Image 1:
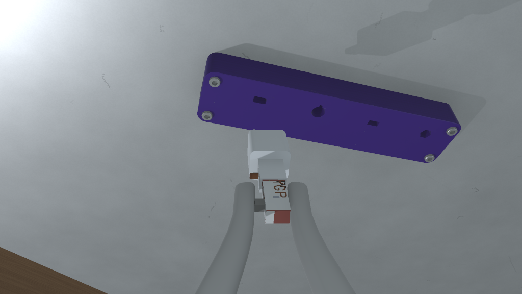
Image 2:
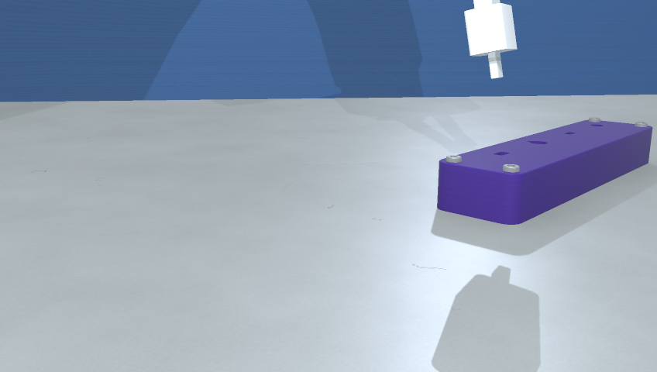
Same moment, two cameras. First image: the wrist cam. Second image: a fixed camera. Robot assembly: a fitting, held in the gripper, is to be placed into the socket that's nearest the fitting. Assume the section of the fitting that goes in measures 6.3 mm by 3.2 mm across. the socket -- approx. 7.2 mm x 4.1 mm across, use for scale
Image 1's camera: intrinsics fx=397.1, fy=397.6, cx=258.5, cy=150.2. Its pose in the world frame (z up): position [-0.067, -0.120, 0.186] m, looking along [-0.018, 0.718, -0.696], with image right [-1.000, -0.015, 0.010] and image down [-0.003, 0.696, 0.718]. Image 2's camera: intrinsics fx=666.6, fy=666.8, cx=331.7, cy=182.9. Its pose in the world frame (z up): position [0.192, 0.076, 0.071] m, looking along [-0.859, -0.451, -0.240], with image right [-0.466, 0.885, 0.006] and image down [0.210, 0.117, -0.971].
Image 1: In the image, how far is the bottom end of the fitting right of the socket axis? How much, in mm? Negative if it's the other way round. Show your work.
Tip at x=264, y=132, socket at x=259, y=100
Gap along the axis ≈ 29.6 mm
Pushed straight in, it lands at x=263, y=94
Its miss has a component of 3.6 px right
Scale that way ≈ 1.87 px/mm
Offset = 3.6 / 1.87 = 1.9 mm
Answer: +1.9

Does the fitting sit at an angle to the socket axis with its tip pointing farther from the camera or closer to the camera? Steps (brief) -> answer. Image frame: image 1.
Tip at x=264, y=132
50 mm back along its center line: x=275, y=201
If it were straight, that would be at x=266, y=220
The difference has a component of 16.2 px closer to the camera
At about 1.54 px/mm, that's 16.2 / 1.54 = 10.5 mm
Its back end leans asin(10.5 / 50) = 12° that way, so its tip points farther from the camera
Answer: Farther

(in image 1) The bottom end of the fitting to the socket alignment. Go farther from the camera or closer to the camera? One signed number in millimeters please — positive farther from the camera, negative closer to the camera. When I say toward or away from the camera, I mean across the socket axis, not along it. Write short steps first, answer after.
Image 1: tip at x=264, y=132, socket at x=259, y=100
Image 2: tip at x=497, y=78, socket at x=501, y=153
Let g be the gap along the axis, d the offset away from image 1's camera, and s the offset to the right in image 1
s ≈ 1.9 mm
In image 1 it looks 15.3 mm out along the axis: 0.62 g + 0.78 d - 0.01 s = 15.3
In image 2 it looks 29.6 mm out along the axis: 0.98 g - 0.04 d + 0.19 s = 29.6
Solving: g = 29.7 mm, d = -3.9 mm
Answer: +3.9

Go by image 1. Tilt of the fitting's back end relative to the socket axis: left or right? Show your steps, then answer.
Tip at x=264, y=132
50 mm back along its center line: x=275, y=201
If it were straight, that would be at x=266, y=220
The difference has a component of 8.6 px right
At about 2.62 px/mm, that's 8.6 / 2.62 = 3.3 mm
Its back end leans asin(3.3 / 50) = 4° that way, so its tip points left
Answer: Right

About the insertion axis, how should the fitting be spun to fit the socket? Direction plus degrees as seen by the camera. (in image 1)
CW 11°
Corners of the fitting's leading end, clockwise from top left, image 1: x=258, y=129, x=271, y=129, x=270, y=135, x=257, y=135
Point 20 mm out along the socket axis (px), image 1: x=260, y=125
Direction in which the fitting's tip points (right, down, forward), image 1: [-0.07, -0.55, 0.83]
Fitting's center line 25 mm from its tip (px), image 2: x=488, y=14
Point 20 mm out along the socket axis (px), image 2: x=505, y=103
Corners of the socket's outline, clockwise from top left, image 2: x=492, y=154, x=501, y=151, x=510, y=152, x=501, y=155
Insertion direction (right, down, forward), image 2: [-0.01, 0.97, 0.24]
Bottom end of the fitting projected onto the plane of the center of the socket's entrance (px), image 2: x=492, y=151

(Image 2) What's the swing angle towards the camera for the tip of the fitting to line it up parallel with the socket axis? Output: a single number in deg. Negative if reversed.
-6

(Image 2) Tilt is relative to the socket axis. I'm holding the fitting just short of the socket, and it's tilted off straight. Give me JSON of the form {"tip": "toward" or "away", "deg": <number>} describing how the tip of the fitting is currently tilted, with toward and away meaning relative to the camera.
{"tip": "toward", "deg": 6}
